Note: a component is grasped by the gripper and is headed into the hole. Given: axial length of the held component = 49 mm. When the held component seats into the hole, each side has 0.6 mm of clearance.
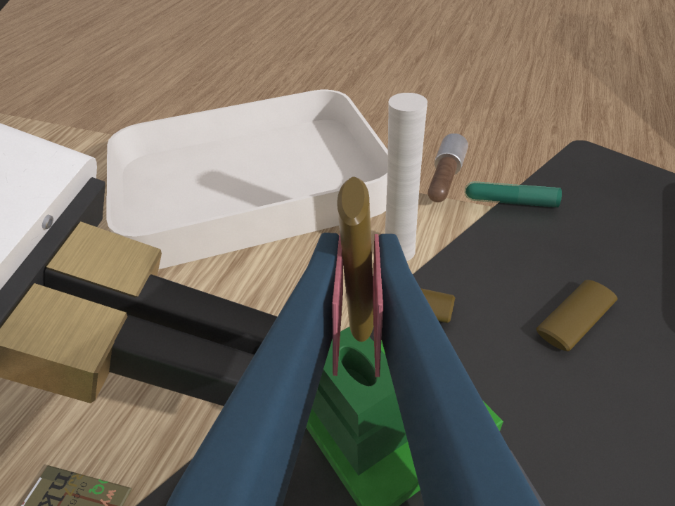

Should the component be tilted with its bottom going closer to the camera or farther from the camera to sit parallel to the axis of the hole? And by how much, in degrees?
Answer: Closer, 1 deg
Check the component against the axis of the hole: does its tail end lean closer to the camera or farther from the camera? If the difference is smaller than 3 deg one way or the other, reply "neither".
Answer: neither
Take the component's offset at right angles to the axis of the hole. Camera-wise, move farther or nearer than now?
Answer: Farther
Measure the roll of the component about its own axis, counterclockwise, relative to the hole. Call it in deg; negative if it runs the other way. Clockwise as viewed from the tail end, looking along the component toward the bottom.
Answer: -36
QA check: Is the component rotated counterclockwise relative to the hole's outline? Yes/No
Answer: No
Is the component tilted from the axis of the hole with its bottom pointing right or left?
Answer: Right
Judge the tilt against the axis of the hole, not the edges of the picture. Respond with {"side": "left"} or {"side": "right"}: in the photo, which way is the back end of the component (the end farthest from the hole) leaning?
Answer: {"side": "left"}
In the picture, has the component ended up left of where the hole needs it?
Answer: No
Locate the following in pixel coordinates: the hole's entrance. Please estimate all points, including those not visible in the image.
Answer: (357,365)
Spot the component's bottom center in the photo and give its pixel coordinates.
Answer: (361,319)
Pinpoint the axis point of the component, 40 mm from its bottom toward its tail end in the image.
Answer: (355,224)
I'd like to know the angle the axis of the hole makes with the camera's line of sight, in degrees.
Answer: 34 deg
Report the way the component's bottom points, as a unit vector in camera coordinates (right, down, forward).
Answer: [0.08, 0.71, 0.70]
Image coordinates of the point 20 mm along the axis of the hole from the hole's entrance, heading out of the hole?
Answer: (356,332)
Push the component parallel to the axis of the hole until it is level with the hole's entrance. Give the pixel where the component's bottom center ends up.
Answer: (362,384)
